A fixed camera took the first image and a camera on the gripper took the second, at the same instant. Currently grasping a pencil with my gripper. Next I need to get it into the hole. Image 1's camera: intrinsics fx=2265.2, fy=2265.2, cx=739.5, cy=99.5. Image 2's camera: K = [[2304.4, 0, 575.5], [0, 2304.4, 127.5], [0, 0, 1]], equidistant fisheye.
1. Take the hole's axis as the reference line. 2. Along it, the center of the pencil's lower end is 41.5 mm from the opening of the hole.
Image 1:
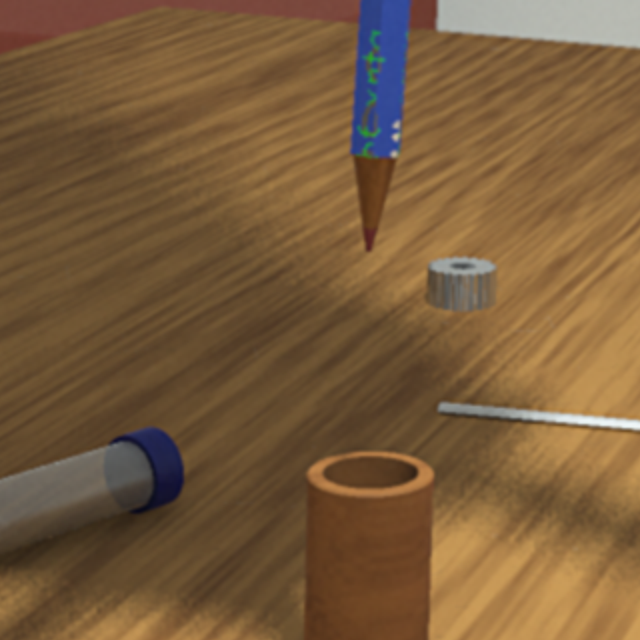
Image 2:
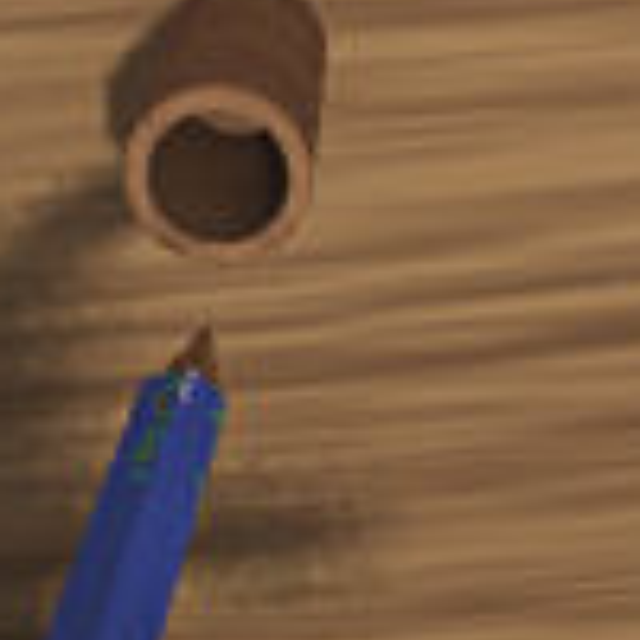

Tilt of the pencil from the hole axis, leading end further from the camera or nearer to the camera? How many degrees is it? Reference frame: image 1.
3 degrees nearer
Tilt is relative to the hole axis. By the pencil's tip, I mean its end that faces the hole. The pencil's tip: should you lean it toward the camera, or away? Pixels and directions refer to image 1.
away
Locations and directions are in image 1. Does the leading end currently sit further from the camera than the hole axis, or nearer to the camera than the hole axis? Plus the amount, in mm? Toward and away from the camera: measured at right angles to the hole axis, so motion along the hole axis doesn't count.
1.6 mm nearer
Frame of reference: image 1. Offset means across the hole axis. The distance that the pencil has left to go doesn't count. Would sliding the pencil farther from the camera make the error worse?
No
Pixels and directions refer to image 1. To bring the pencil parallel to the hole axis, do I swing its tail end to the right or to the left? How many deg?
2 degrees left
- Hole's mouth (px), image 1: (370,472)
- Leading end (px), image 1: (368,251)
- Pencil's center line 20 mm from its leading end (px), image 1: (376,139)
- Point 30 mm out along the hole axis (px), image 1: (374,312)
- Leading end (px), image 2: (206,333)
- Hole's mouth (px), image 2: (217,177)
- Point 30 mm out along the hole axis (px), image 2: (196,282)
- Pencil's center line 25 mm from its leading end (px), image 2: (169,445)
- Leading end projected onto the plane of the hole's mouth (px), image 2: (235,182)
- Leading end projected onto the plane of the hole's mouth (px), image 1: (363,475)
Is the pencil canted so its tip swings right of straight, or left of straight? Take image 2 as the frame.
Right
